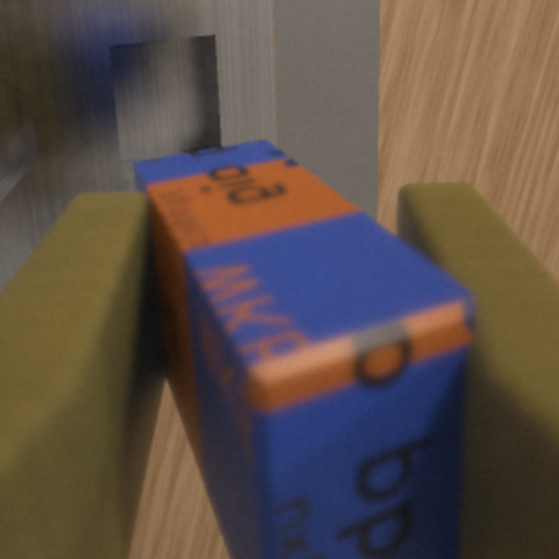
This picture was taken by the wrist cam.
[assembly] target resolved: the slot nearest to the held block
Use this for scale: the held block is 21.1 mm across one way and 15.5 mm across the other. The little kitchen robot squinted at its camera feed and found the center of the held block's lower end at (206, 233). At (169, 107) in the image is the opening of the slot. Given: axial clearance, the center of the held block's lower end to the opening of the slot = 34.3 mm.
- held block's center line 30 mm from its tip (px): (321, 401)
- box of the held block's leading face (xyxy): [139, 144, 266, 323]
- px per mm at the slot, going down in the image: 5.7
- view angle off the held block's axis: 29.6°
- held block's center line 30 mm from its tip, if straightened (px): (317, 420)
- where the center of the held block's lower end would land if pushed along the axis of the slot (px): (151, 139)
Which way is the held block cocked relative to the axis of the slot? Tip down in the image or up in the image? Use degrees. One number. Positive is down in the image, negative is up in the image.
2.8
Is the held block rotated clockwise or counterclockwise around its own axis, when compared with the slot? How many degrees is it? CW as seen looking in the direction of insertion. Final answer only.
0.0°
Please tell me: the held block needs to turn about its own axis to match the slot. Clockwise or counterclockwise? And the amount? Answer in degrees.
0.0°
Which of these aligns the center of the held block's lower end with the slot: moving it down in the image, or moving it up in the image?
up
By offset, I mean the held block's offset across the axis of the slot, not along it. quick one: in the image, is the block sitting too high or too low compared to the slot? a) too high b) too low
b
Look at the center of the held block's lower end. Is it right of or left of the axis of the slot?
left
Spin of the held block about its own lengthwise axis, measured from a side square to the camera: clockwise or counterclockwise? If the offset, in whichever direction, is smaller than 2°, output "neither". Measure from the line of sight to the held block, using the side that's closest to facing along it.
clockwise
